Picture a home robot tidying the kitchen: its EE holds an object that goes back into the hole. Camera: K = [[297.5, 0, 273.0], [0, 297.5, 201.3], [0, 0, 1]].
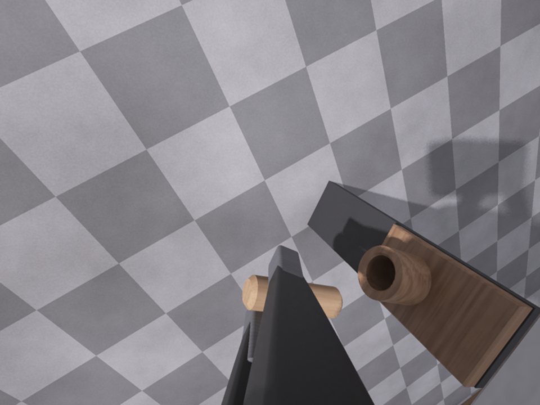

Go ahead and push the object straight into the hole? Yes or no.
No. Swing the object's rear end 7° closer to the camera, pivoting on its tip. Shift the object 13 mm up in the image and 4 mm closer to the camera. Then guide it straight in.
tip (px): (335, 302)
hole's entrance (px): (378, 272)
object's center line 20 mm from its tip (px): (285, 296)
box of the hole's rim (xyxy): [364, 254, 393, 290]
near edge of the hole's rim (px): (393, 274)
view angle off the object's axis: 54°
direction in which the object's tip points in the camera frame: [0.90, 0.23, 0.37]
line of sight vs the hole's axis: 40°
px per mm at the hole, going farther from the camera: 2.2
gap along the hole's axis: 16 mm
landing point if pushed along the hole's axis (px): (367, 307)
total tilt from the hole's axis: 8°
